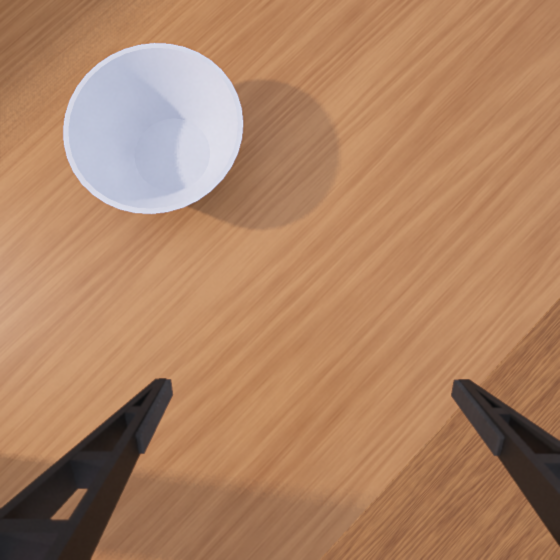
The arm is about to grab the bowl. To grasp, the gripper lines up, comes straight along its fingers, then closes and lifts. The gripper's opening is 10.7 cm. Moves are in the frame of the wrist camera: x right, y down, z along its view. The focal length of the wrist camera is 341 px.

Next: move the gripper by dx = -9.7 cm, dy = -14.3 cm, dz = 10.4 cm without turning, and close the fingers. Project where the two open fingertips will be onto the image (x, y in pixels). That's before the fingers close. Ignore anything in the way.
[79, 133] and [234, 132]

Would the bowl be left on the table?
Yes.
